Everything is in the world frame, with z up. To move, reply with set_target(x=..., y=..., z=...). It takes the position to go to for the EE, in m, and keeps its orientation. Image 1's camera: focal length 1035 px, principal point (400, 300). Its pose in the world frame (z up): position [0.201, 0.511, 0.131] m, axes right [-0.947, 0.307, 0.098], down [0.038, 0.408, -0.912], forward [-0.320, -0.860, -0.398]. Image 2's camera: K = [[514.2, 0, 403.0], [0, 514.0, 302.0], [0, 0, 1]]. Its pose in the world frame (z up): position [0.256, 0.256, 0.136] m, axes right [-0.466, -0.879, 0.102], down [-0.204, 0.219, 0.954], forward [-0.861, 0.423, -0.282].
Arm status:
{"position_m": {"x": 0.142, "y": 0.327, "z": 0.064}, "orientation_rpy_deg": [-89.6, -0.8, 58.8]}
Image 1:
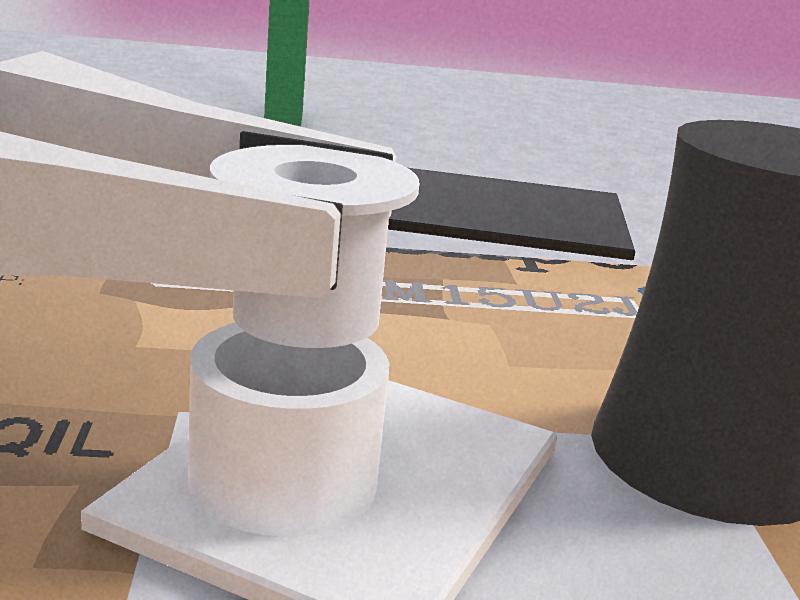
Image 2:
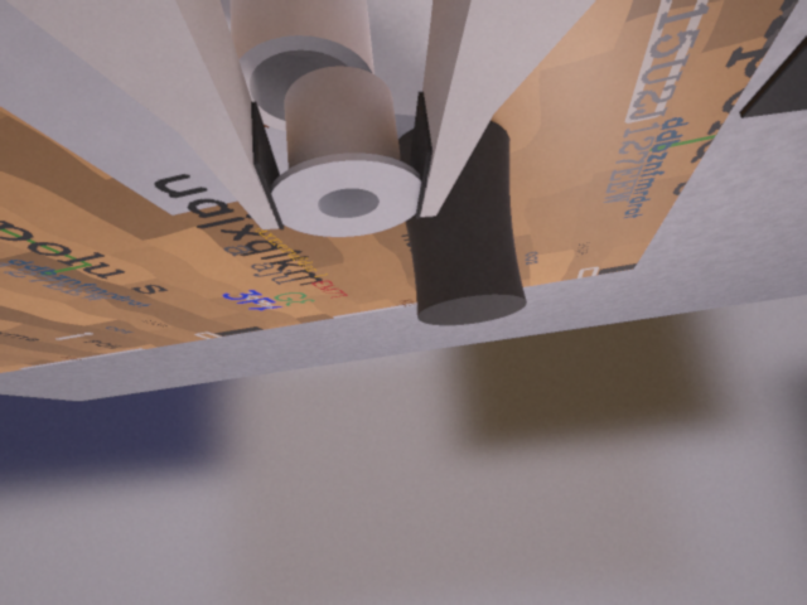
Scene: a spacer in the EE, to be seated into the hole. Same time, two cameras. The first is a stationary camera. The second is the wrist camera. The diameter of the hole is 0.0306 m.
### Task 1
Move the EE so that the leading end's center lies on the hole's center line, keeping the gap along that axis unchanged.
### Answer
set_target(x=0.147, y=0.335, z=0.064)
